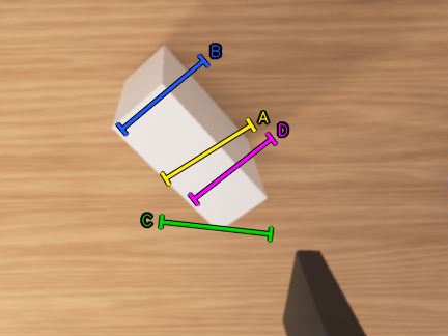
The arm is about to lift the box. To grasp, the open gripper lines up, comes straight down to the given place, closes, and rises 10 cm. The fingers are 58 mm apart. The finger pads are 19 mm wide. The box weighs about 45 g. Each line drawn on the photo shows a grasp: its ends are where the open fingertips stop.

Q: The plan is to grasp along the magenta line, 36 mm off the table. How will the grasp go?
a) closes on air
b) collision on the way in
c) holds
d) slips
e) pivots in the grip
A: c
